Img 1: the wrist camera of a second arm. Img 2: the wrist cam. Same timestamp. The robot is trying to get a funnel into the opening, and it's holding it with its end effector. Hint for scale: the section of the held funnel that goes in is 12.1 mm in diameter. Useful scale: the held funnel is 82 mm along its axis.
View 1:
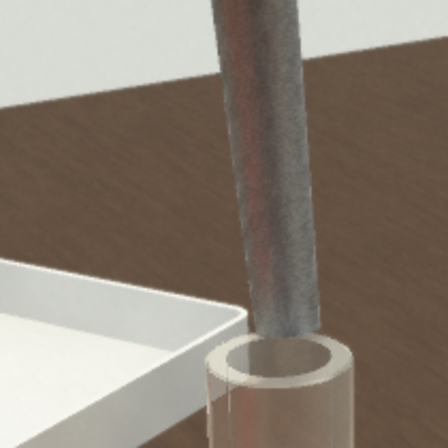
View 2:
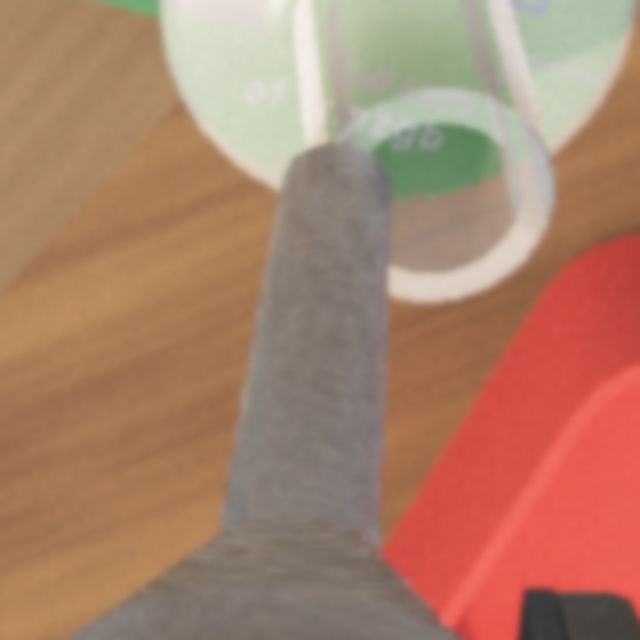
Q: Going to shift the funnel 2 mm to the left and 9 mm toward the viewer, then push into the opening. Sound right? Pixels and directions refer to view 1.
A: Not yet. Swing the funnel's tail end 4° to the right and 7° toward the viewer, pivoting on its tip. Then make that move, and slide it straight in.
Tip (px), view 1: [288, 329]
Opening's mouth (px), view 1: [278, 356]
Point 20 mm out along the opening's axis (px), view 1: [275, 224]
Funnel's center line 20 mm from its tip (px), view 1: [274, 196]
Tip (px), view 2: [336, 189]
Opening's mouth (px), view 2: [434, 199]
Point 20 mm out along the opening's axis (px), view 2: [457, 321]
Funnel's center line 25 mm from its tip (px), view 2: [317, 364]
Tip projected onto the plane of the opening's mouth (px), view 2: [336, 185]
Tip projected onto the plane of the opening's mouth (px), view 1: [288, 334]
